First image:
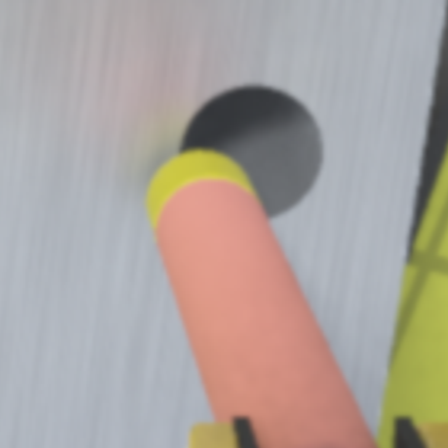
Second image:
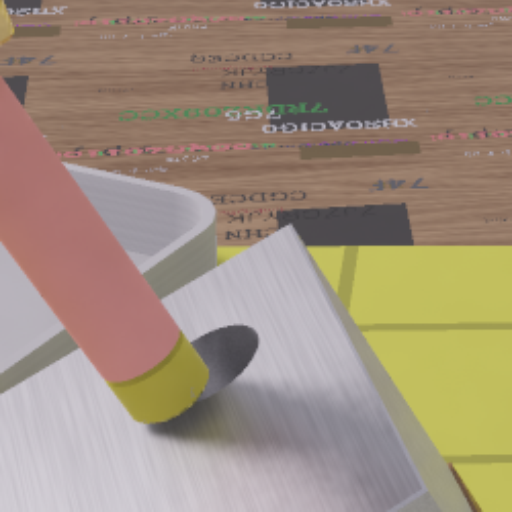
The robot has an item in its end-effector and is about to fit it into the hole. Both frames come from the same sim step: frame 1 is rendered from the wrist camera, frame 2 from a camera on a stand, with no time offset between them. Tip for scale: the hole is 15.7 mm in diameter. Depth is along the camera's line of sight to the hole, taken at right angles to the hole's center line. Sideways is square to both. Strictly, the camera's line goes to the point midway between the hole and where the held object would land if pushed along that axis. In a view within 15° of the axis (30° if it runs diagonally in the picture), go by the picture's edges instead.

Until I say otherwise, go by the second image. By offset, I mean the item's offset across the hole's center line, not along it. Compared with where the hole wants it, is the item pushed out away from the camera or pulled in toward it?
Pulled in

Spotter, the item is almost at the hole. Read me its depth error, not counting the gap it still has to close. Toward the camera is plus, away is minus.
+4.5 mm

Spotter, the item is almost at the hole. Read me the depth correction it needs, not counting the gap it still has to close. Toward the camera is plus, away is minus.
-4.5 mm

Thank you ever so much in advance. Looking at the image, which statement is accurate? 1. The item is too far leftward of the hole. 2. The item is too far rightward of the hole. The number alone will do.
1

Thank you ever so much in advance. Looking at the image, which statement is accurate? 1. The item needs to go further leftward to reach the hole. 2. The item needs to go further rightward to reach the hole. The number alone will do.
2
